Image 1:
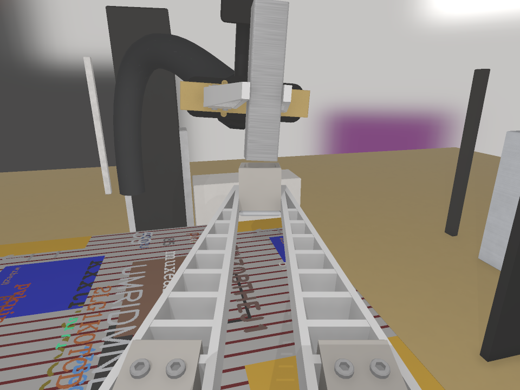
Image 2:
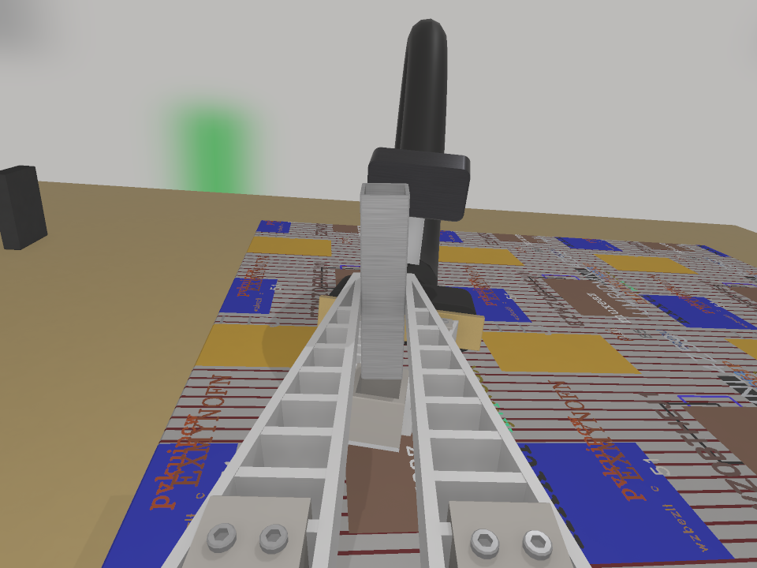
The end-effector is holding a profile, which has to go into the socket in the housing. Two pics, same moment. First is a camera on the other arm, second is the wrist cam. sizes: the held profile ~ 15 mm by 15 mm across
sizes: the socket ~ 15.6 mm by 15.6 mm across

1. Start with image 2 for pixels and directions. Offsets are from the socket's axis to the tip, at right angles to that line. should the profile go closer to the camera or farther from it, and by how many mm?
closer to the camera, 4.3 mm

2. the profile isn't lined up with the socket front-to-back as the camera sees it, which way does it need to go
forward, toward the camera

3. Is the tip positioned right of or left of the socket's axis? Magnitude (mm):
right, 0.3 mm

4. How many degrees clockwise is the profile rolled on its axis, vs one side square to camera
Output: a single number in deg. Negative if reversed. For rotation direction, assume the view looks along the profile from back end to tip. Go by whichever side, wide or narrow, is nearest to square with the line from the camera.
0

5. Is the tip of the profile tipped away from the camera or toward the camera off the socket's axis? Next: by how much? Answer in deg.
toward, 1 deg

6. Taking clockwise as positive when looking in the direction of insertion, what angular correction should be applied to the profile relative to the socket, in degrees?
7°

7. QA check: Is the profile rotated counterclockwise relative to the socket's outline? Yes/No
Yes

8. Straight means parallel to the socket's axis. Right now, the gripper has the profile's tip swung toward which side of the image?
Right

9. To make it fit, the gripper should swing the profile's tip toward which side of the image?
Left
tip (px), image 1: (260, 158)
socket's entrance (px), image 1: (259, 165)
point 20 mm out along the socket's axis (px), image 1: (259, 124)
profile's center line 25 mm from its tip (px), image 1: (263, 105)
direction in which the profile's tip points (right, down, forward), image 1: [-0.06, 0.97, 0.24]
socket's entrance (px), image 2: (379, 382)
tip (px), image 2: (382, 366)
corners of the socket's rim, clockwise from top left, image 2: (362, 366), (402, 372), (398, 399), (355, 392)
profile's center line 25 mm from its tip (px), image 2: (383, 308)
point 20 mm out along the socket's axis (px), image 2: (383, 336)
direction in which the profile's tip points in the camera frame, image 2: [-0.01, 0.90, 0.44]
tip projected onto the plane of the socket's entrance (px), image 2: (381, 374)
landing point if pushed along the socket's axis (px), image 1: (260, 166)
